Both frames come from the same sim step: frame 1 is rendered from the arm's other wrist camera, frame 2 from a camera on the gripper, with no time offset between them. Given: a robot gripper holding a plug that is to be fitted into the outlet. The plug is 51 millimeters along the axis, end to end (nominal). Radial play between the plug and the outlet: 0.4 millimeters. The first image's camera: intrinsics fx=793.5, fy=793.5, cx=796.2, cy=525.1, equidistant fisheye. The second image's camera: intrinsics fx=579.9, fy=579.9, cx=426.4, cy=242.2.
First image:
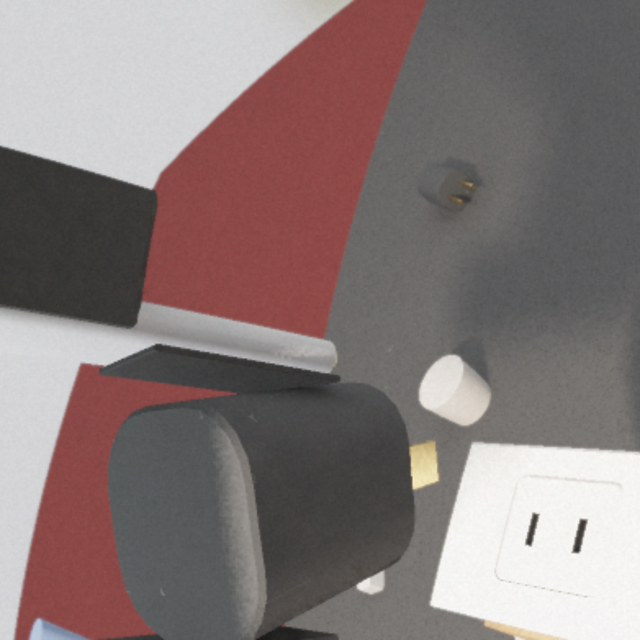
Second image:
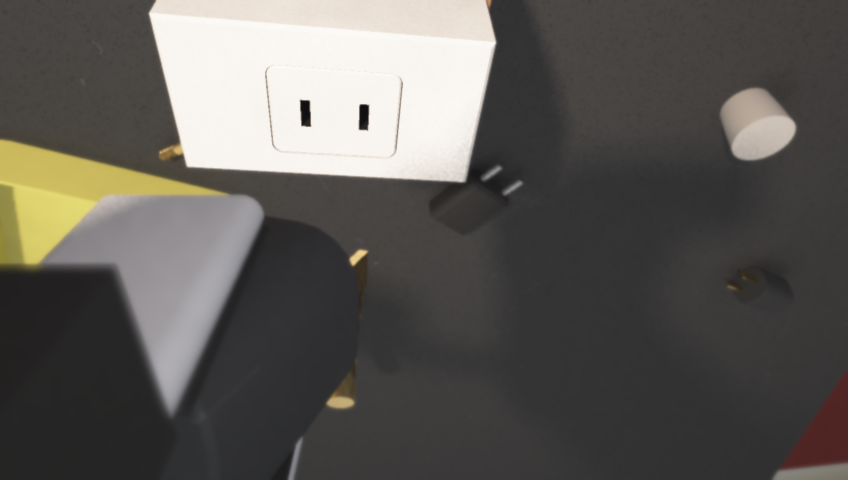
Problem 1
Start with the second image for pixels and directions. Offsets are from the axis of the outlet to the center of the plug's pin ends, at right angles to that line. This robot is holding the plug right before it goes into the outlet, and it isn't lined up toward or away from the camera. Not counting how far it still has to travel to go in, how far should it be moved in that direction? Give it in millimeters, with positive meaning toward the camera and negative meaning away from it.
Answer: +1.0 mm

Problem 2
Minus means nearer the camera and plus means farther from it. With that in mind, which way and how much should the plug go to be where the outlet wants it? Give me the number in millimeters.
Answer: -1.0 mm

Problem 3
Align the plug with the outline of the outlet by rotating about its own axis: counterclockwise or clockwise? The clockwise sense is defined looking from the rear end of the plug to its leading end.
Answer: Clockwise

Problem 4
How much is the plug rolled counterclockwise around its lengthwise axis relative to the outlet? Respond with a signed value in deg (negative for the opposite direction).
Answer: 6.2

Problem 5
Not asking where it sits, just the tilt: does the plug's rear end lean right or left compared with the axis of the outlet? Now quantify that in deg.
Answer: 23.1 deg left

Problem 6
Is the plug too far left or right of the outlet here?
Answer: right

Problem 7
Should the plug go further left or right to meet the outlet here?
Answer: left

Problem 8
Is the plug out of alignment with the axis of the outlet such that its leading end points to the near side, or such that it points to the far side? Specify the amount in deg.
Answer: 24.2 deg to the far side

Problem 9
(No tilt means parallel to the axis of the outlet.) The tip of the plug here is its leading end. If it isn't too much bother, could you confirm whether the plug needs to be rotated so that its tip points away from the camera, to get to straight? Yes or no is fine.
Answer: No

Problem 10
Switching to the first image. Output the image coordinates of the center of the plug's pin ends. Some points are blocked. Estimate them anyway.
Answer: (400, 461)

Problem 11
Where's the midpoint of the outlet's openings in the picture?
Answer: (555, 532)

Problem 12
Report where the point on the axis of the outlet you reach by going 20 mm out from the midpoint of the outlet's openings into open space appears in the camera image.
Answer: (488, 504)

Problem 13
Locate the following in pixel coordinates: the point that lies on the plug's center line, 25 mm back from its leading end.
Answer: (310, 488)

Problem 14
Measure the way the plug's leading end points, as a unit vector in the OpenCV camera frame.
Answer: [0.05, -0.21, 0.98]

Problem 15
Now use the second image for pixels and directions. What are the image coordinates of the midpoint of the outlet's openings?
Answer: (334, 115)

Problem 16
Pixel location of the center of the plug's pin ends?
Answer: (330, 260)

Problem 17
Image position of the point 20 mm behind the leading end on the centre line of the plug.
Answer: (270, 311)

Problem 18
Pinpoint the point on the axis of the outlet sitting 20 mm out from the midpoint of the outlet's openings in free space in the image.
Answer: (328, 176)

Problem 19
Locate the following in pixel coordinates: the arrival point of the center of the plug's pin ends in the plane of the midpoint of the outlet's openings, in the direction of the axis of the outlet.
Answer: (342, 120)

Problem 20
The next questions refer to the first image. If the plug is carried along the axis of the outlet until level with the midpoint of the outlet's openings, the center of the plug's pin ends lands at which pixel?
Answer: (550, 526)
